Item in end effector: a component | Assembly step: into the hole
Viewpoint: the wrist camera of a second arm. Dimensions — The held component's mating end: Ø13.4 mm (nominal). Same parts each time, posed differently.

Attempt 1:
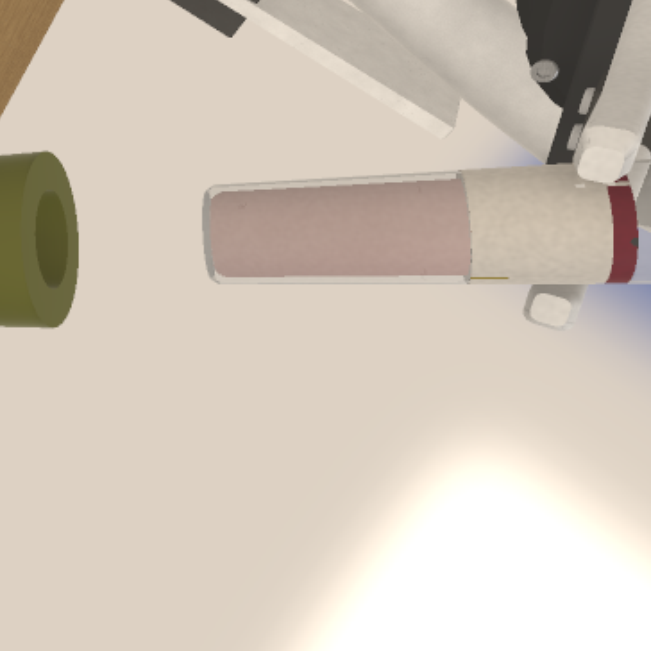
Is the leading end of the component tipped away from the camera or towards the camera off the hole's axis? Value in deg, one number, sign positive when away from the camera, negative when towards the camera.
-1
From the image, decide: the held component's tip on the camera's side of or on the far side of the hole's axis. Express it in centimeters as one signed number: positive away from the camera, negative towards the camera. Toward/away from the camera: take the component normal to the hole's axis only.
0.17
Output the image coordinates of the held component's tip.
(209, 234)
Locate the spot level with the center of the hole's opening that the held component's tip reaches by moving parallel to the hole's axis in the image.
(56, 239)

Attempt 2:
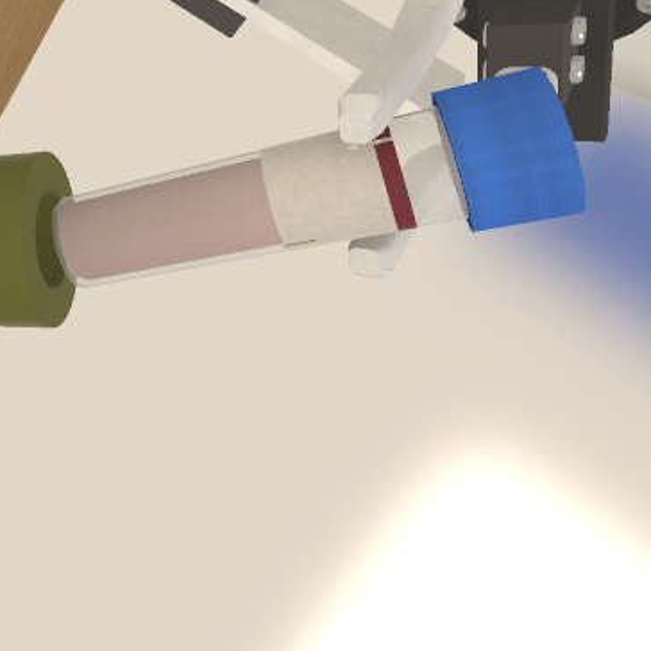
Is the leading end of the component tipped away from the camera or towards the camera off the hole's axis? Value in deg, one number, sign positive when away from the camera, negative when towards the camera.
2
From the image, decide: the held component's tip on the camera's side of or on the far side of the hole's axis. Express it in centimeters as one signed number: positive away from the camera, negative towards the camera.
0.14
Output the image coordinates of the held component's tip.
(69, 243)
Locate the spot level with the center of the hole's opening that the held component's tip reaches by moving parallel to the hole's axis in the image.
(55, 244)

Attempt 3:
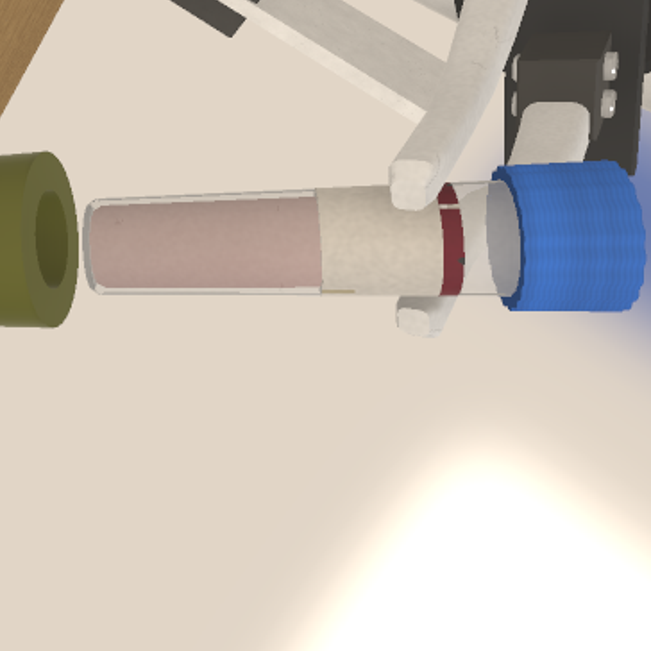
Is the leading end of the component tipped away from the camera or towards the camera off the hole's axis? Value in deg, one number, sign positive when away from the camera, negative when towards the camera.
-5
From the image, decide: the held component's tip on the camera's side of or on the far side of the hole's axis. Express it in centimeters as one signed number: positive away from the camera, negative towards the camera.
-0.18
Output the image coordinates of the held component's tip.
(91, 246)
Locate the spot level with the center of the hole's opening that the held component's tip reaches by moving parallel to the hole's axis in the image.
(48, 247)

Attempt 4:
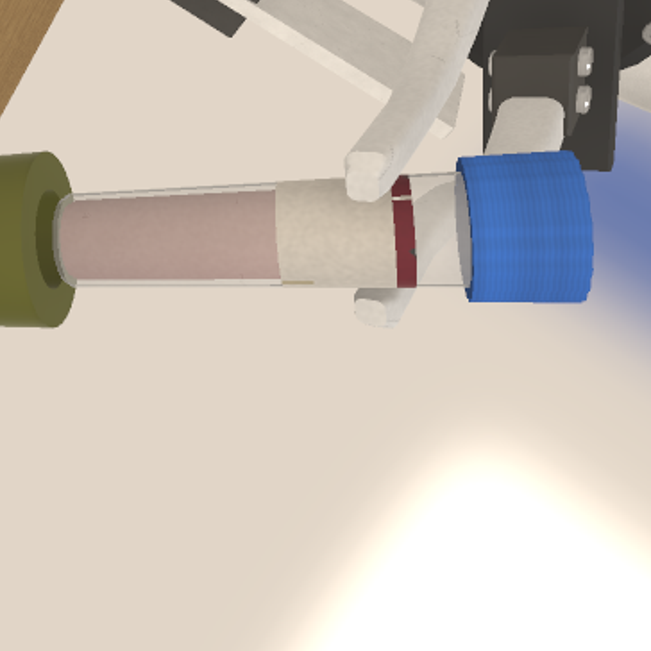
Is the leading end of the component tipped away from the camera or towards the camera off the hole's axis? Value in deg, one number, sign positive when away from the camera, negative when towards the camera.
0
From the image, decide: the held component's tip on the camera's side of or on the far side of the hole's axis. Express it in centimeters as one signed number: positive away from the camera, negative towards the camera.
0.01
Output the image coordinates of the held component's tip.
(66, 240)
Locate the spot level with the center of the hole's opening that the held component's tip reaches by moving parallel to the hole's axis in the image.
(52, 240)

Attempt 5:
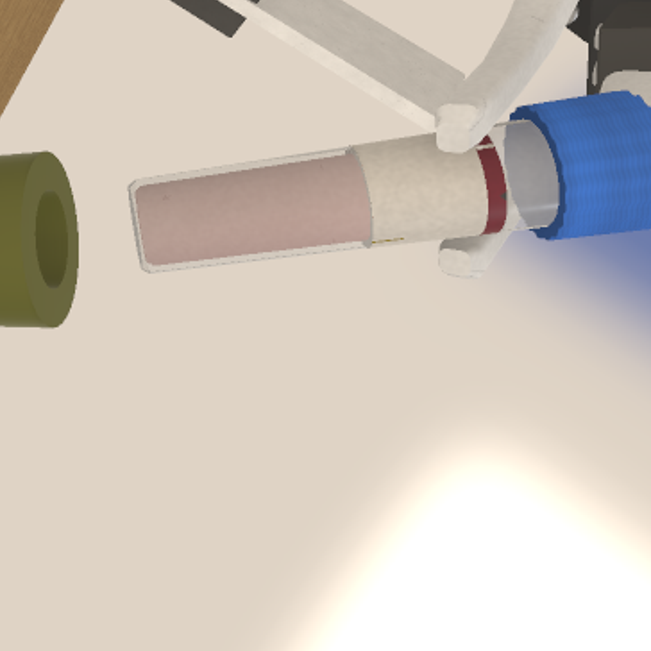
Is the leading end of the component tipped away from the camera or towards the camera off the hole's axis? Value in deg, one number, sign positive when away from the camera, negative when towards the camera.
-10
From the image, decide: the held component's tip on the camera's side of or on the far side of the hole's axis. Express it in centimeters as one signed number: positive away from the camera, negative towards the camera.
0.23
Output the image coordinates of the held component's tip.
(135, 227)
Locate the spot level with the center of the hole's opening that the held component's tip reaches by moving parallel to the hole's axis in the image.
(57, 230)

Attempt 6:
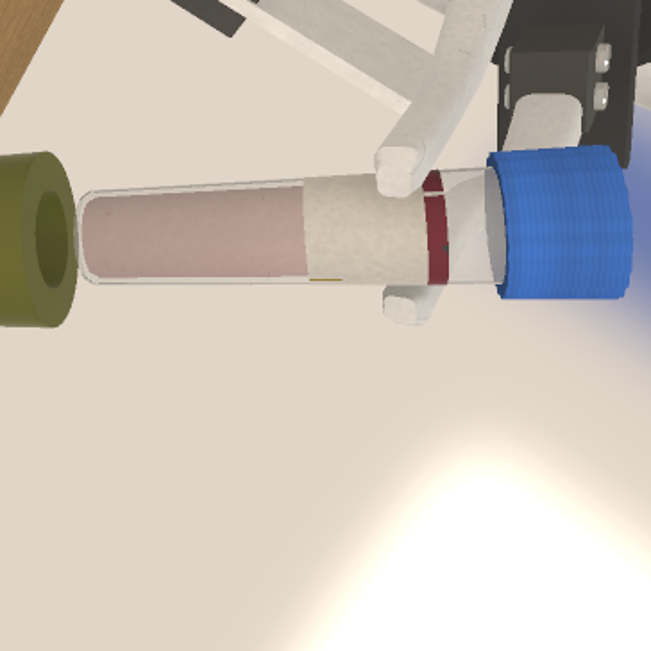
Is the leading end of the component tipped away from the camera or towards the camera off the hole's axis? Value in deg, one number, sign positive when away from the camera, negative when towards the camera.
0
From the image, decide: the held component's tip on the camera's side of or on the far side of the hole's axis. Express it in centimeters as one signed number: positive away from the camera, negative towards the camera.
0.00
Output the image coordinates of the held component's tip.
(86, 237)
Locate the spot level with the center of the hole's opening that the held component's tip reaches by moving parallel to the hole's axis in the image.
(52, 238)

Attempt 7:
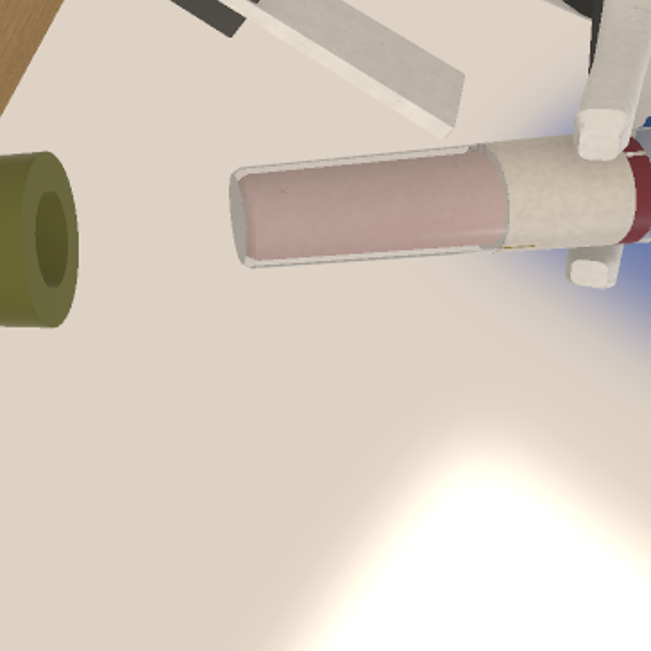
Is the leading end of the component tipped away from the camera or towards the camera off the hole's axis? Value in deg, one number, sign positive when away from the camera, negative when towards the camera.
-15
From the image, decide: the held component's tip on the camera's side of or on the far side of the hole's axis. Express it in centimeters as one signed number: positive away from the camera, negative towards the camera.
0.07
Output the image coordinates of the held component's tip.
(237, 218)
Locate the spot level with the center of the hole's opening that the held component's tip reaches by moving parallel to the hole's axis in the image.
(53, 225)
